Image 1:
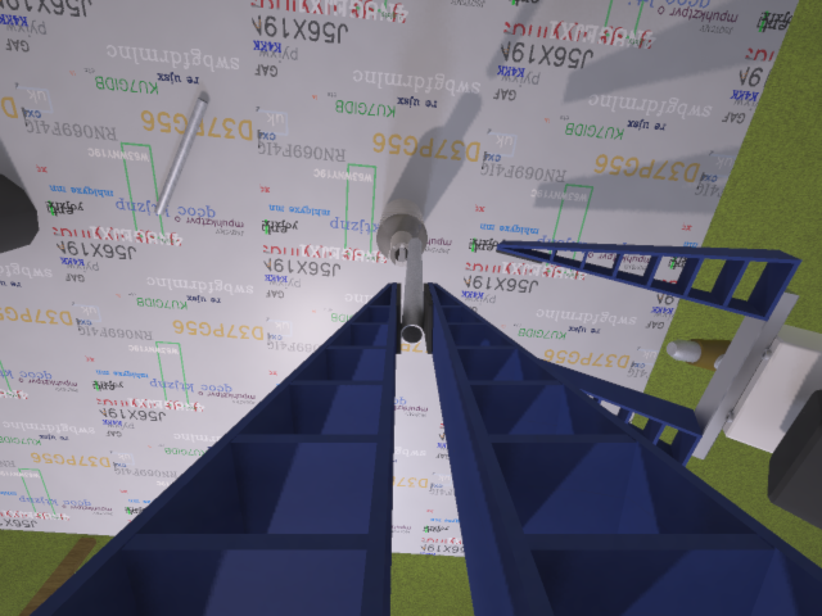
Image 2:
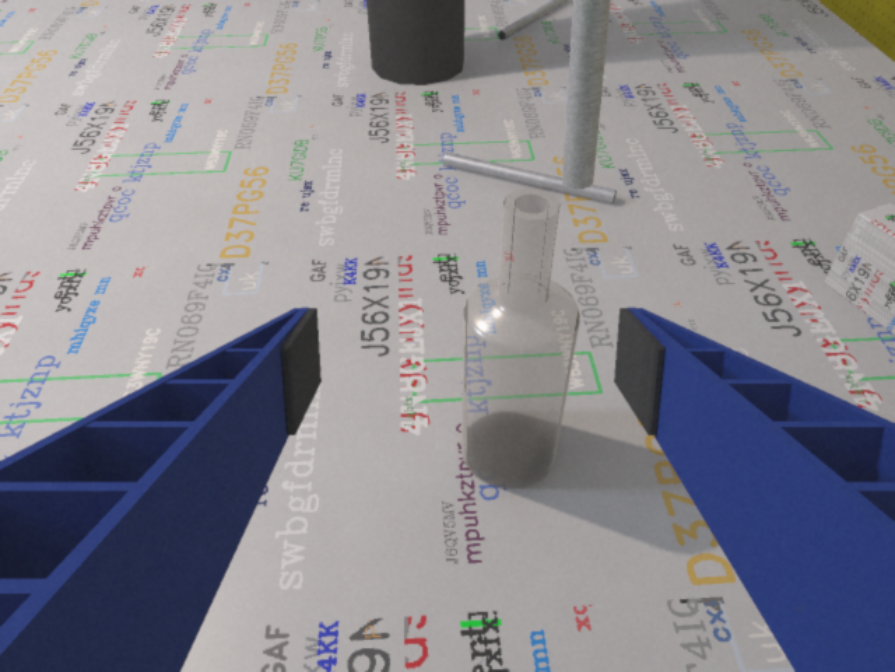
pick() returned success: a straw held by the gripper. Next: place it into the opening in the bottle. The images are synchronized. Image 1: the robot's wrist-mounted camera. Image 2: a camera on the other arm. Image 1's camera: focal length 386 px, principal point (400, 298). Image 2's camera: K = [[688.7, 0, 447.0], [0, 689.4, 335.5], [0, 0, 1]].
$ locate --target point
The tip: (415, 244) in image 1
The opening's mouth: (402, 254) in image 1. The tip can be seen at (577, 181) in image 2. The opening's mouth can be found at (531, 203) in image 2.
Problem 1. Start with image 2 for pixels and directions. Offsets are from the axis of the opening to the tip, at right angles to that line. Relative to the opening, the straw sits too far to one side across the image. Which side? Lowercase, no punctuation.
right
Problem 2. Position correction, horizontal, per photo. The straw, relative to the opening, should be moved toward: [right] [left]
Left
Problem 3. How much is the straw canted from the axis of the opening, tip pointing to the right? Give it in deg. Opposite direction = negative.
+3
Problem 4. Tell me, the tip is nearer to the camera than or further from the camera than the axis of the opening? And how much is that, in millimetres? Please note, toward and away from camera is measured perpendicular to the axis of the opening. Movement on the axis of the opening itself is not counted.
3.8 mm nearer
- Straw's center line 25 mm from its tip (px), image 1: (414, 259)
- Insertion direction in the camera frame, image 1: [0.00, -0.38, 0.92]
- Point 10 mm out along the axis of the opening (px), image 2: (534, 169)
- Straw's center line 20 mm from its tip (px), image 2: (584, 101)
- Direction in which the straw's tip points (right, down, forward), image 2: [0.06, 0.74, 0.68]
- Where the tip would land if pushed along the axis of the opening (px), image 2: (572, 216)
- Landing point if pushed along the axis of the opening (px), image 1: (414, 239)
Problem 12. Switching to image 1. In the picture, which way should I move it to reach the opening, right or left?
left
